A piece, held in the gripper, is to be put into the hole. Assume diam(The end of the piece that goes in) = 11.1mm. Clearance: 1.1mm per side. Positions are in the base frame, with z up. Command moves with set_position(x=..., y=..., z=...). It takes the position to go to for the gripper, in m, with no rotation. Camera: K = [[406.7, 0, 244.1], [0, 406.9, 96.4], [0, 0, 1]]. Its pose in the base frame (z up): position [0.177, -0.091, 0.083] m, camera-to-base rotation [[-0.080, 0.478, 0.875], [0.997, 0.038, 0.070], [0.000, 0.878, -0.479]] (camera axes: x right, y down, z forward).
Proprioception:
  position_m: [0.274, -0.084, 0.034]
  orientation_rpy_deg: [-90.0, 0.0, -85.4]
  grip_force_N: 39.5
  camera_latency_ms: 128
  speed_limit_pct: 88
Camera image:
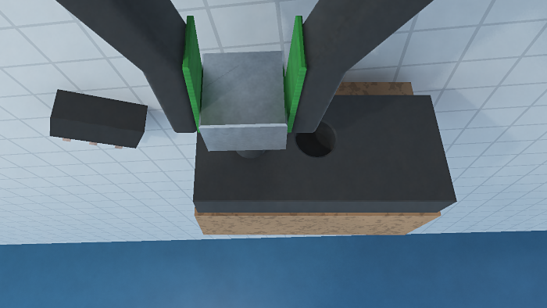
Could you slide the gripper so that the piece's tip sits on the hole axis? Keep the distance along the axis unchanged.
set_position(x=0.272, y=-0.063, z=0.032)
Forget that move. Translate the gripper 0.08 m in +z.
set_position(x=0.274, y=-0.084, z=0.114)
